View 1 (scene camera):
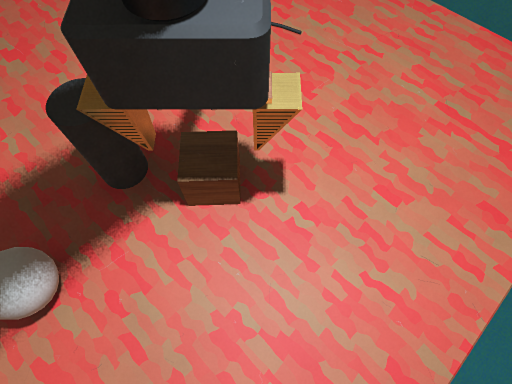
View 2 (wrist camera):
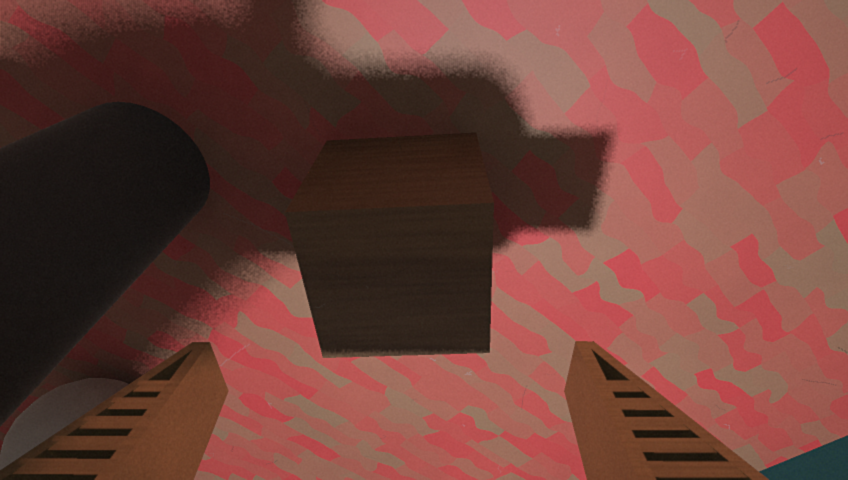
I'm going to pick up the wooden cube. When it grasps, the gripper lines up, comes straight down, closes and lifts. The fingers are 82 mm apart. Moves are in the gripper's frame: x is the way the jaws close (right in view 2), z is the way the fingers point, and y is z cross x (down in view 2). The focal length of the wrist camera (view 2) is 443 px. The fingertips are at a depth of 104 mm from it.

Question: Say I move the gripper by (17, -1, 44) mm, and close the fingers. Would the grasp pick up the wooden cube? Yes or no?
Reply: No

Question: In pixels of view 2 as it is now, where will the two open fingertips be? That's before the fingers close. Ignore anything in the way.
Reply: (329, 256) and (589, 254)
